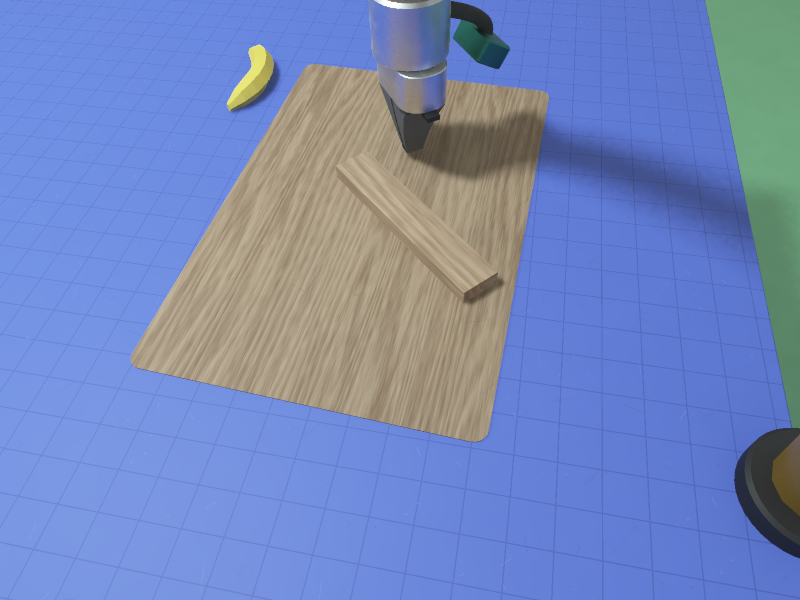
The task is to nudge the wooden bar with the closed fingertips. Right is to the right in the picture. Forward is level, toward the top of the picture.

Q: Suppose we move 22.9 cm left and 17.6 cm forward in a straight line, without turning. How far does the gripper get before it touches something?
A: About 20.5 cm
